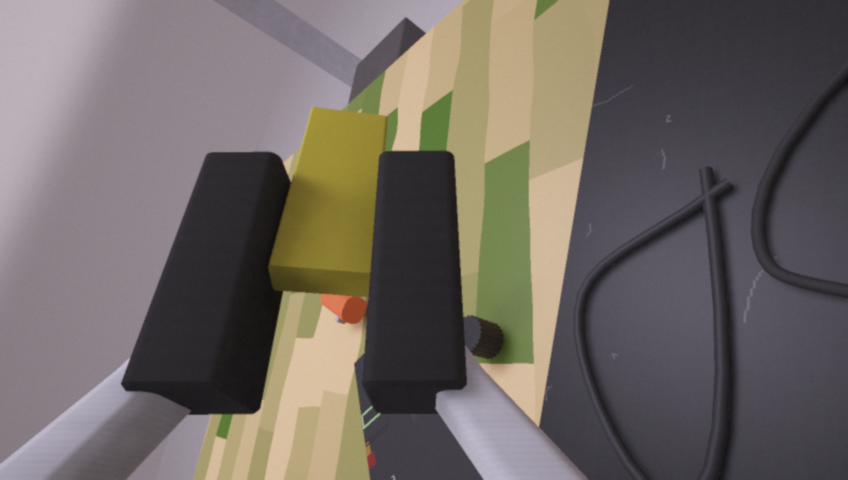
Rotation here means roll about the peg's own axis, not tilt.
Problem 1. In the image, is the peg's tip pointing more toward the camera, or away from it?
away
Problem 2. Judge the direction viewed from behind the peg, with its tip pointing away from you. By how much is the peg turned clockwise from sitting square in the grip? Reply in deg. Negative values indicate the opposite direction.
9
